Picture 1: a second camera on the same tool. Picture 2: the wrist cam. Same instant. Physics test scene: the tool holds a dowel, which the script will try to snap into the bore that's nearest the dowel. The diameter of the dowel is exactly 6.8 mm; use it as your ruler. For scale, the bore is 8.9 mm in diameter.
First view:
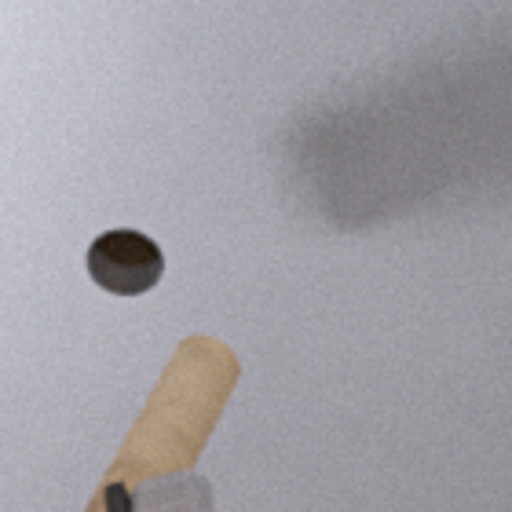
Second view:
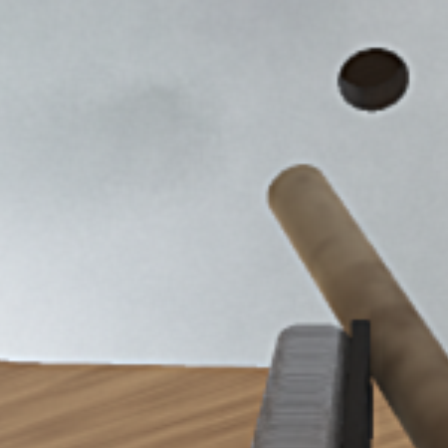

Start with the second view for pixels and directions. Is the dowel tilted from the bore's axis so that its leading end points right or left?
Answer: Left

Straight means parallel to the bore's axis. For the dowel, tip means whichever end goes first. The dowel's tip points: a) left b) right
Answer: a

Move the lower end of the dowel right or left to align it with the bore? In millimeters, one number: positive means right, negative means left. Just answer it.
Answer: 11.1

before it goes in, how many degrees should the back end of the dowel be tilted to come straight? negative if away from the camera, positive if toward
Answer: +2.5°

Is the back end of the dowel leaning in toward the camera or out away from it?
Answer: away
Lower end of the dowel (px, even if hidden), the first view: [209, 360]
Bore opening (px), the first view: [124, 262]
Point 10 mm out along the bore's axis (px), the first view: [115, 310]
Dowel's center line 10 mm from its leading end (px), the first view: [175, 422]
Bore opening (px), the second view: [373, 79]
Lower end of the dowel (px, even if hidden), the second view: [295, 189]
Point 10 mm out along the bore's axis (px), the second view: [383, 120]
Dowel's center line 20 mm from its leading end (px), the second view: [362, 293]
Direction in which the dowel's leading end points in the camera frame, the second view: [-0.41, -0.43, 0.81]
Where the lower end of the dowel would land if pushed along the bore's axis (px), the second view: [282, 88]
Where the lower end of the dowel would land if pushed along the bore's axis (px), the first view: [220, 242]

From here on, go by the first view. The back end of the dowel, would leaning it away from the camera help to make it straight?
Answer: No

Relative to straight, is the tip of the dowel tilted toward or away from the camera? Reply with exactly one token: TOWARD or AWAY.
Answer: TOWARD
